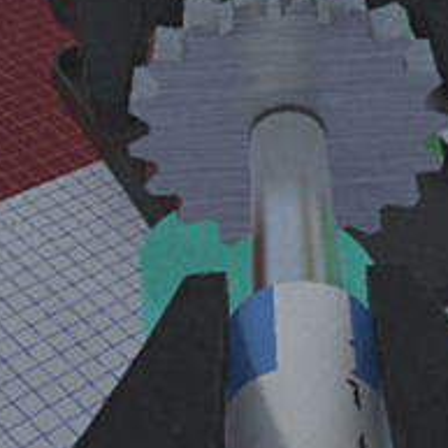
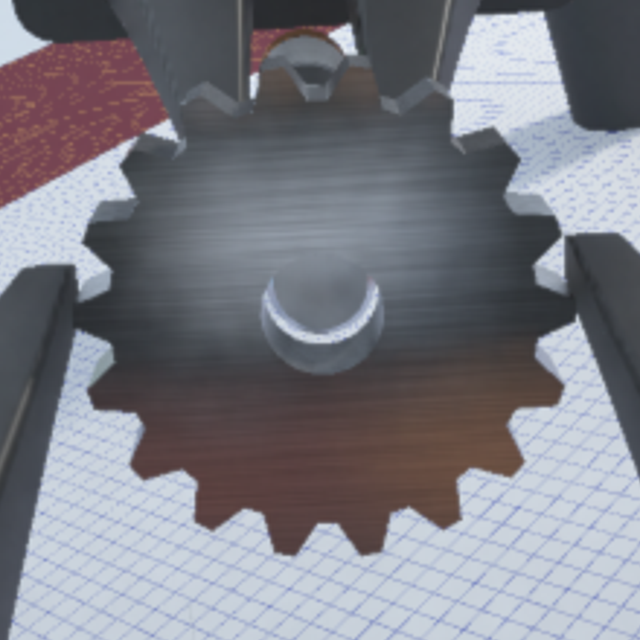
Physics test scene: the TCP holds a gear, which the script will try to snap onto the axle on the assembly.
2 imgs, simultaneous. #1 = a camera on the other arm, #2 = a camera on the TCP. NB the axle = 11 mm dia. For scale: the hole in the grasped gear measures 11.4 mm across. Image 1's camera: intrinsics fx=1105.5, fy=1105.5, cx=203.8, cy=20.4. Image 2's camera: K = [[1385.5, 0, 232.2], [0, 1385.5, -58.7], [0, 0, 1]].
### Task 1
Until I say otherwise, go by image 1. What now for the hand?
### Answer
It's lined up and straight, so guide it straight on.
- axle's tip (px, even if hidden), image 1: (287, 138)
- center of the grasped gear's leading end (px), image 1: (287, 135)
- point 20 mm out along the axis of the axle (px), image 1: (282, 60)
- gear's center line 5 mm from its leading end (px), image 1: (286, 114)
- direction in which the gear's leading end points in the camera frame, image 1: [-0.03, 0.54, -0.84]
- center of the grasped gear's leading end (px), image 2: (320, 287)
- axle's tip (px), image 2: (320, 283)
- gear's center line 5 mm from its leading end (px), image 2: (321, 303)
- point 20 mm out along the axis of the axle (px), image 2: (326, 355)
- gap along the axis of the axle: 0.9 mm
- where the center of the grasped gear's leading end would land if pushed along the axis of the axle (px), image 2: (320, 284)
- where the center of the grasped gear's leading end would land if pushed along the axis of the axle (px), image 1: (287, 139)

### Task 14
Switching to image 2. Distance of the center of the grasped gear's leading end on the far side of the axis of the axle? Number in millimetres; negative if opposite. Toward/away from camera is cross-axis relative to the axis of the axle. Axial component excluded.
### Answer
0.1
